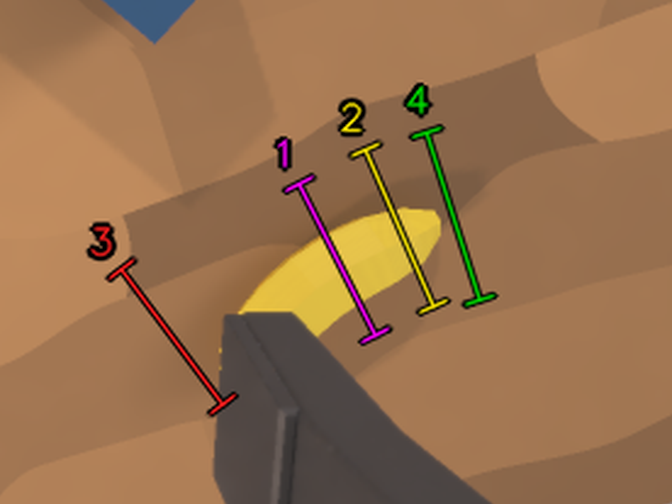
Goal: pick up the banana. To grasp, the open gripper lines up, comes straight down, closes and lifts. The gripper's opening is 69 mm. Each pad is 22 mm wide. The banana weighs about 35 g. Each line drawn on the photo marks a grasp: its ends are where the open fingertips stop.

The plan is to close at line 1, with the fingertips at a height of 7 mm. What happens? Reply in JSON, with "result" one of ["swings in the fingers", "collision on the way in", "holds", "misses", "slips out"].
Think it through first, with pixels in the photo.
Open fingertips: (299, 184) and (375, 335)
Way in: clear.
The fingers overlap it by 17 mm from their tips.
Width at the pads: 29 mm
Once gripped, the pads press on it about 10° from head-on.
Weight: about 35 g
Center of mass: (318, 290), 11 mm horizontally from the middle of where it's gripped
The pads can hold that.
Answer: {"result": "holds"}
